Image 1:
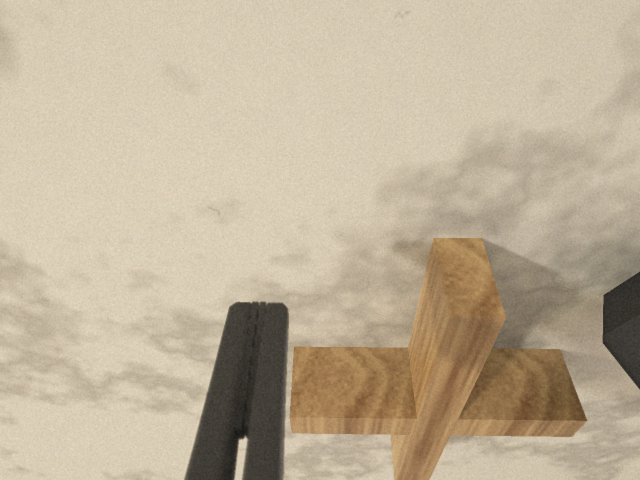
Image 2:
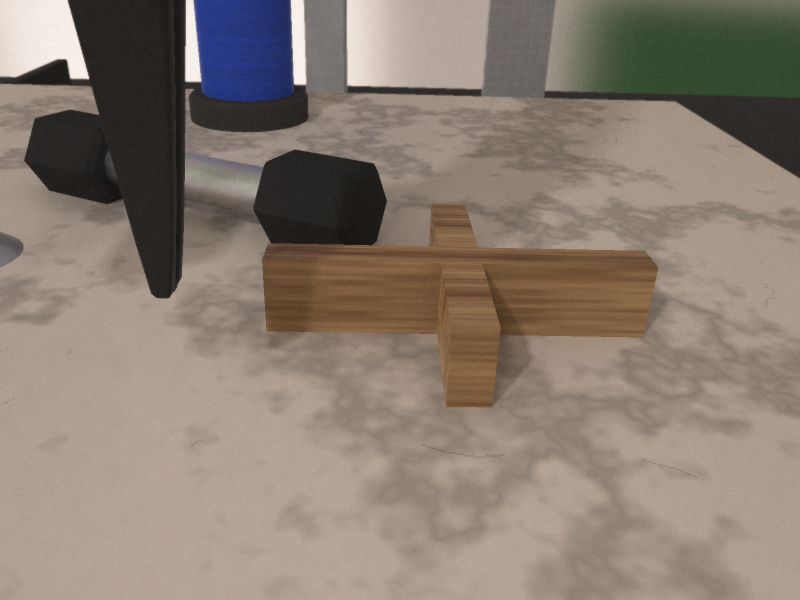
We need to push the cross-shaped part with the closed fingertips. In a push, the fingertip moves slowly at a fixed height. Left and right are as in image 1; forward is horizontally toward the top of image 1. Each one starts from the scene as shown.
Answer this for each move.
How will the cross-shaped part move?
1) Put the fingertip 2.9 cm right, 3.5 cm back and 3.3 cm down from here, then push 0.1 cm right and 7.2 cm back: It slides, and turns counterclockwise by about 20° (seen from above).
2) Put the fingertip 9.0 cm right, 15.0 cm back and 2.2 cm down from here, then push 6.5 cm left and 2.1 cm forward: It slides, and turns clockwise by about 35° (seen from above).
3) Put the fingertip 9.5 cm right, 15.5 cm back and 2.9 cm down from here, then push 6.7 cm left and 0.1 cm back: It slides, and turns clockwise by about 30° (seen from above).
